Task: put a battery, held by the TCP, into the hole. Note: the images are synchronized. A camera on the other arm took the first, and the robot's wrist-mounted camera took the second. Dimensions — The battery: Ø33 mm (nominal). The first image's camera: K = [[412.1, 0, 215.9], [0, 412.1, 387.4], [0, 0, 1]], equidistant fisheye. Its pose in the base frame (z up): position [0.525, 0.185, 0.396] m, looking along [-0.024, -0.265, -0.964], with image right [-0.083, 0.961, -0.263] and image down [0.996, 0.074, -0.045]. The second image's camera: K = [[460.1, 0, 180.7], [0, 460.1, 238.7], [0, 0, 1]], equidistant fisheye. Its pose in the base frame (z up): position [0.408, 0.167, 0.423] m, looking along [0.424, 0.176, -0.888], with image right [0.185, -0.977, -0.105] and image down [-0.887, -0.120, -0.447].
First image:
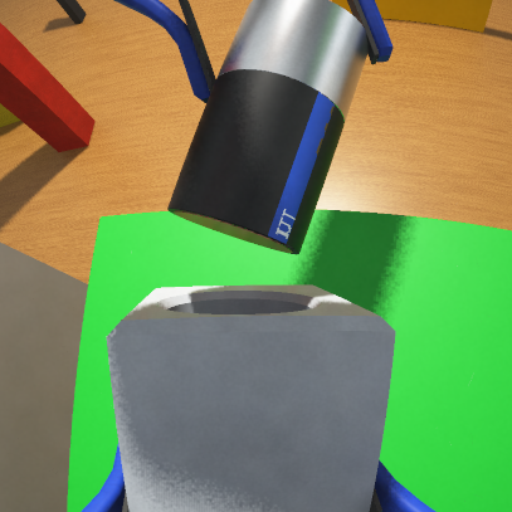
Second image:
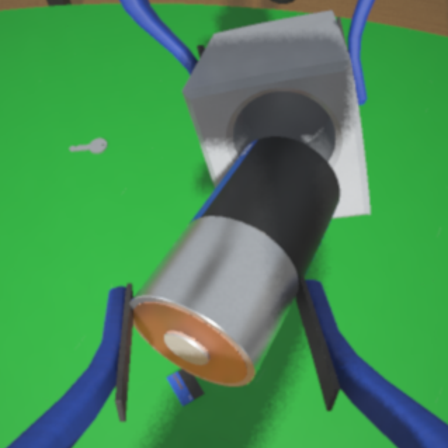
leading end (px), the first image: (233, 232)
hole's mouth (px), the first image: (239, 300)
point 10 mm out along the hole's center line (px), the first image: (238, 257)
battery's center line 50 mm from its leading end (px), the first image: (296, 59)
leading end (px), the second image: (288, 182)
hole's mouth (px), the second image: (284, 142)
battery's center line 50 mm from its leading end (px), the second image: (211, 309)
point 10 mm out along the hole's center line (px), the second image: (283, 157)
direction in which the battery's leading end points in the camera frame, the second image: [0.50, -0.68, 0.54]
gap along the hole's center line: 15.9 mm
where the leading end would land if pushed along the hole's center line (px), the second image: (289, 155)
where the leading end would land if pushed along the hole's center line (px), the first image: (234, 297)
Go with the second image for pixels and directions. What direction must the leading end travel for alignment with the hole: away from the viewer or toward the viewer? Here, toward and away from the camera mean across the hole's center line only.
toward
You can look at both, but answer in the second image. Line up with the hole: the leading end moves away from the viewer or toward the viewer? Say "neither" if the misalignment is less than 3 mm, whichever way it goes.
toward
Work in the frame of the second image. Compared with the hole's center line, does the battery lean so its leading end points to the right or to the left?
right
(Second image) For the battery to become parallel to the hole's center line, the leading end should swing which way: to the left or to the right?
left
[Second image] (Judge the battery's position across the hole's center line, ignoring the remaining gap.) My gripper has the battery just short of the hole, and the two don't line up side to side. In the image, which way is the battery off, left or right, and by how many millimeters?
Right, 2.0 mm
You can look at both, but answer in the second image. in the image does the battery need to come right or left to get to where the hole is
left
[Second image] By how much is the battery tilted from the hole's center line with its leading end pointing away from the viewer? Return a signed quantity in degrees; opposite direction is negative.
-7
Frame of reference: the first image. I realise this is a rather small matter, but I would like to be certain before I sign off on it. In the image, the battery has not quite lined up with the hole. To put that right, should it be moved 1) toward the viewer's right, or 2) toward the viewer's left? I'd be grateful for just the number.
1
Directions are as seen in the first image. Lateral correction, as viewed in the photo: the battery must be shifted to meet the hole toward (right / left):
Right
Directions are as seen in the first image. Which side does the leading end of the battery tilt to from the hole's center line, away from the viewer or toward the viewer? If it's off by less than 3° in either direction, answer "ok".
toward
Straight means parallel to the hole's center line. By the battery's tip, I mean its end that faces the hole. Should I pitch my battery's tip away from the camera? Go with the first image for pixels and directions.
Yes.
